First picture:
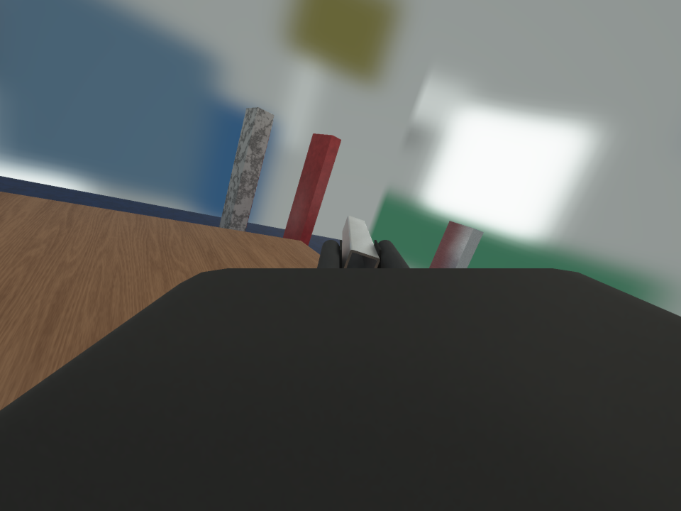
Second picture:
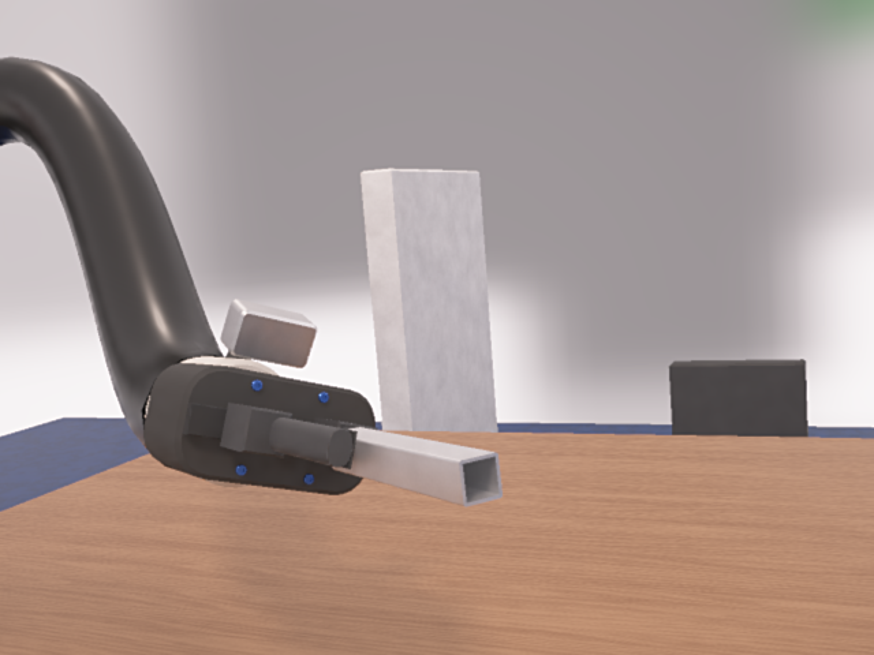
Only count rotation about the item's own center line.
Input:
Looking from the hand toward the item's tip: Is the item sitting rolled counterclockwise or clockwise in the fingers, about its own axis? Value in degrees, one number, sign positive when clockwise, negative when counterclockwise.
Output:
+19
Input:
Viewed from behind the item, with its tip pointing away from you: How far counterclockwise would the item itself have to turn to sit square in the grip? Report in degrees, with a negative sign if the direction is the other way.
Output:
+19
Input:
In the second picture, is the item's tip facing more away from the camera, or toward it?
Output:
toward
